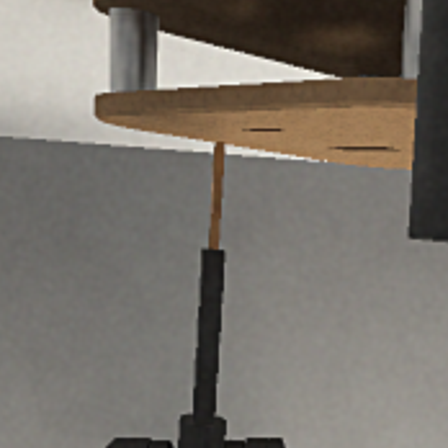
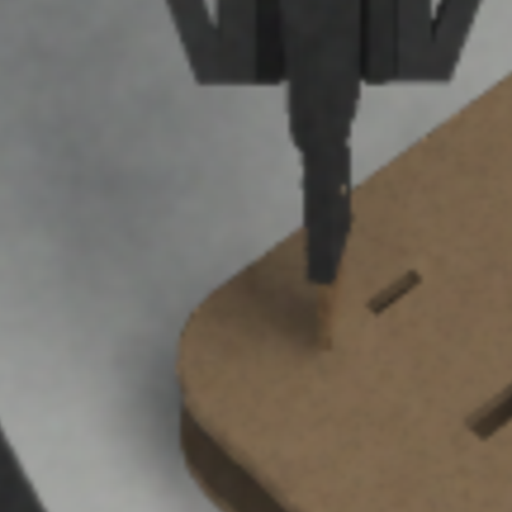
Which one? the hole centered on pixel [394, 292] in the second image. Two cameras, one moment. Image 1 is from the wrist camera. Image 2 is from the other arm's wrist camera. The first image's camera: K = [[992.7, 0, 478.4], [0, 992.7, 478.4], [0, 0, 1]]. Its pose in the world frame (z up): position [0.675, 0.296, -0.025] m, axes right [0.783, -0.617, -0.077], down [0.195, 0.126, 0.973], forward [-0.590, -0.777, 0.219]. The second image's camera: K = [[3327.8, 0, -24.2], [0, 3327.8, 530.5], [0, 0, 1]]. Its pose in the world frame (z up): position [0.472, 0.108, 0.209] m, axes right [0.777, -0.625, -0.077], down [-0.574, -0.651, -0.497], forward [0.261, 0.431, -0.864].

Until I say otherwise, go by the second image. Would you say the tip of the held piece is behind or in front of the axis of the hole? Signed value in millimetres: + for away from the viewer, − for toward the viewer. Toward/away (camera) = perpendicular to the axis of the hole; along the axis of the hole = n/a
-5.0
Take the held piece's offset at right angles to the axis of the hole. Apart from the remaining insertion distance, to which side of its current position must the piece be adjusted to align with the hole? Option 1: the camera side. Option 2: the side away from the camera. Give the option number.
2
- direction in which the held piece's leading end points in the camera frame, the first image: [0.11, -0.98, -0.18]
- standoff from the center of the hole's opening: 1.4 mm
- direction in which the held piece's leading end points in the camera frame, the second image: [0.11, 0.53, 0.84]
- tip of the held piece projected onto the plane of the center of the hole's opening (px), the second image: [332, 337]
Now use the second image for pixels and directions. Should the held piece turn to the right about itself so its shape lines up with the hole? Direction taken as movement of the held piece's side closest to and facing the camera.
no
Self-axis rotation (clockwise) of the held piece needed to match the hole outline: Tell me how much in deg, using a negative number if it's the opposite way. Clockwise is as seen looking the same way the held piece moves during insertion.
35
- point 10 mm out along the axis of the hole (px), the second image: [397, 226]
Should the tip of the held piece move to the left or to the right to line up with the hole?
right
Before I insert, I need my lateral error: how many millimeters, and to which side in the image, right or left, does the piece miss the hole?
5.2 mm, left
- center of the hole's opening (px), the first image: [263, 129]
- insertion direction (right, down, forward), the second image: [0.08, 0.50, 0.86]
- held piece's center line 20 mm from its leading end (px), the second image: [327, 187]
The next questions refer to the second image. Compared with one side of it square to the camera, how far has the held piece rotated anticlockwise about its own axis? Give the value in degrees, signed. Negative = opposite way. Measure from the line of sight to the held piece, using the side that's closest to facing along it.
-15
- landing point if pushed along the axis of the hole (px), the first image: [219, 130]
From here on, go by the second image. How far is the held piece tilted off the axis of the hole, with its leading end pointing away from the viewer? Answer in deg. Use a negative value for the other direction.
-2
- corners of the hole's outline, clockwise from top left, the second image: [364, 304], [411, 269], [423, 280], [376, 315]
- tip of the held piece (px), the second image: [332, 328]
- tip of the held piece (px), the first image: [219, 143]
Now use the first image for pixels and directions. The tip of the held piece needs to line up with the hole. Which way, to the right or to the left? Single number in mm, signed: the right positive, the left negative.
4.5
